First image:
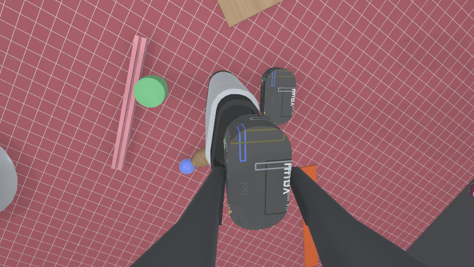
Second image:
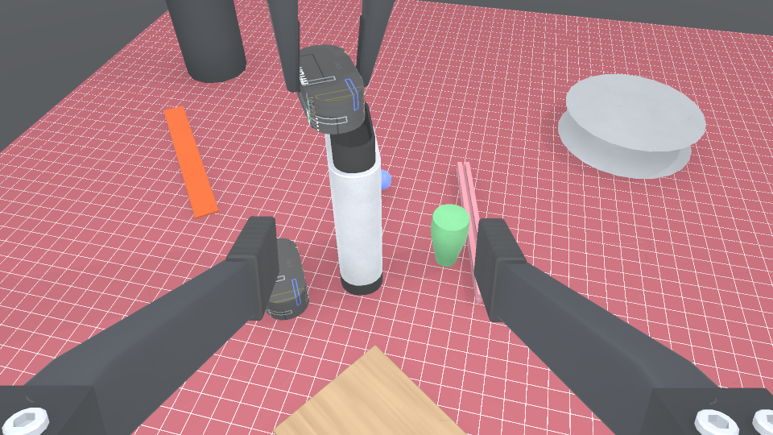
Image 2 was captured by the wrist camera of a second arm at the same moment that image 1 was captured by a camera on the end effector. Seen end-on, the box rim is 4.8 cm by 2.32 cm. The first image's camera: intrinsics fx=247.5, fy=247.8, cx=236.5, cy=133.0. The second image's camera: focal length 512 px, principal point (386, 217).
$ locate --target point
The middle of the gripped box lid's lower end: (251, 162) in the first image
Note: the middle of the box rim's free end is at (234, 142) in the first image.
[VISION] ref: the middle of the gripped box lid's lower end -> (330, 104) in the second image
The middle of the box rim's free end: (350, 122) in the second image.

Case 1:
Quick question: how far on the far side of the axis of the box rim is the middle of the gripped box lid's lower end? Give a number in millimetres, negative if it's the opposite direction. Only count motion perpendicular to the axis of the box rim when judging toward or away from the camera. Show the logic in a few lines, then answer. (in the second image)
The second image: leading end at (330, 104), box rim at (350, 122)
The first image: leading end at (251, 162), box rim at (234, 142)
Let g be the gap along the axis, d the offset away from the second image's camera, and s the offset to the right in the second image
s ≈ -10.1 mm
In the second image it looks 10.3 mm out along the axis: 0.81 g + 0.59 d + 0.01 s = 10.3
In the first image it looks 13.2 mm out along the axis: 0.38 g + 0.82 d - 0.42 s = 13.2
Solving: g = 7.4 mm, d = 7.5 mm
So: 7.5
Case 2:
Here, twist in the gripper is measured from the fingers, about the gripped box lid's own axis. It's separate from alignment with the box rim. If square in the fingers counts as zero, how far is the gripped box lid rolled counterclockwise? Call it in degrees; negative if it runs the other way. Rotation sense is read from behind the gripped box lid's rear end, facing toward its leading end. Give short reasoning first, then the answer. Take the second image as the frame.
Across its leading end, its midline runs from (303, 109) to (356, 98)
Square in the fingers, that would run from (302, 109) to (356, 99)
So it's rolled about 1° counterclockwise
So: 1
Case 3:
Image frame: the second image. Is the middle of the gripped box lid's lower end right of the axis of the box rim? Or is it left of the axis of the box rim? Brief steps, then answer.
Leading end at (330, 104), box rim at (350, 122)
Gap along the axis ≈ 7.6 mm
Pushed straight on, it lands at (331, 115)
Its miss has a component of 18.6 px left
Scale that way ≈ 1.85 px/mm
Offset = 18.6 / 1.85 = 10.1 mm
So: left
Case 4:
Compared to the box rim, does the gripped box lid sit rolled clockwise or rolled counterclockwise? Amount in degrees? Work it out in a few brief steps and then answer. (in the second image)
Across its leading end, its midline runs from (303, 109) to (356, 98)
Matched to the box rim, that would run from (302, 106) to (357, 101)
So it's rolled about 11° counterclockwise
So: counterclockwise, 11 degrees
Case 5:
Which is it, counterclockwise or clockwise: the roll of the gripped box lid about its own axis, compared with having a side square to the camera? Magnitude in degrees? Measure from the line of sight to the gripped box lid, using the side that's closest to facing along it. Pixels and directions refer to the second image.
counterclockwise, 12 degrees
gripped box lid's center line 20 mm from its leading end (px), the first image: (259, 182)
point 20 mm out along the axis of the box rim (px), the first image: (239, 157)
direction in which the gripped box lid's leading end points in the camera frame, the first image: [-0.12, -0.33, 0.94]
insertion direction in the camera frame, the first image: [-0.12, -0.33, 0.94]
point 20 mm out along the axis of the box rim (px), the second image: (348, 90)
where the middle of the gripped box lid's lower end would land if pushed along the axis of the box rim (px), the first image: (249, 156)
